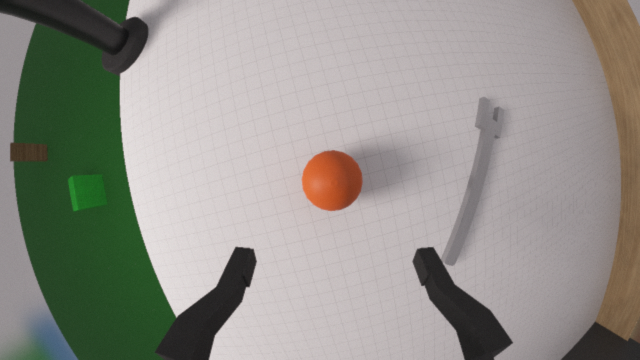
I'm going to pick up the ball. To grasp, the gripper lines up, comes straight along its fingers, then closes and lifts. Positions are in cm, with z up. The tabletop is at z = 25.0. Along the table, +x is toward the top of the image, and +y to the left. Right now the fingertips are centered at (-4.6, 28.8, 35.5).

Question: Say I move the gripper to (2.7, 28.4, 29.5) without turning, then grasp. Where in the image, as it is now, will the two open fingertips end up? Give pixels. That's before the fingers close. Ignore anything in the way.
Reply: (278, 138) and (392, 140)

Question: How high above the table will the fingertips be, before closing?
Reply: 4.5 cm

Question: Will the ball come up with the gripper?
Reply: No.
